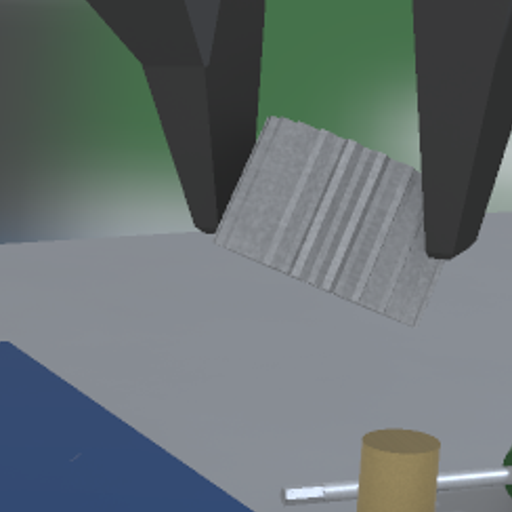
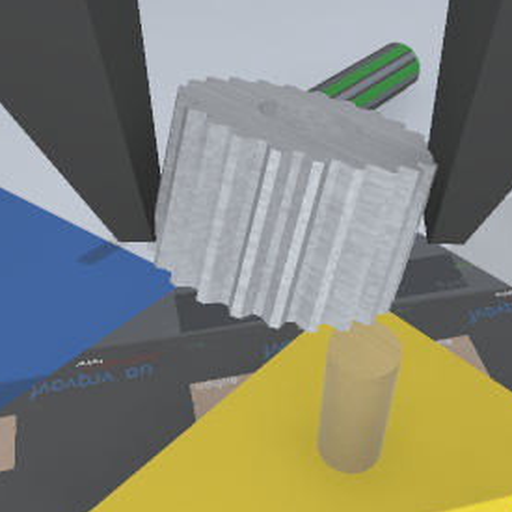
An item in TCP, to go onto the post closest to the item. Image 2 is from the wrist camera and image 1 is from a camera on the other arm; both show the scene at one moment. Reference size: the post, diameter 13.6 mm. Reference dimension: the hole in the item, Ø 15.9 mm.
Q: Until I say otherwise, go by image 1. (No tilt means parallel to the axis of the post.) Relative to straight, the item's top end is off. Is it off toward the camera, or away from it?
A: away
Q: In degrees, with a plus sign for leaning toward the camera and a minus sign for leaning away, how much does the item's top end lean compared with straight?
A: -12.5°
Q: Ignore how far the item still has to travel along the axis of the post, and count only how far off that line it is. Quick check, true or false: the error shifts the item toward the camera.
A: False
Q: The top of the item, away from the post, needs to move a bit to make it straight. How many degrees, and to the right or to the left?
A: 18.6° to the left
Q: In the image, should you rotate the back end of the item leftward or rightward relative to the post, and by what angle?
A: Leftward, 18.6°
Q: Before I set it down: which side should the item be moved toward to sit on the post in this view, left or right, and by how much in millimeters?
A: Right, 17.2 millimeters
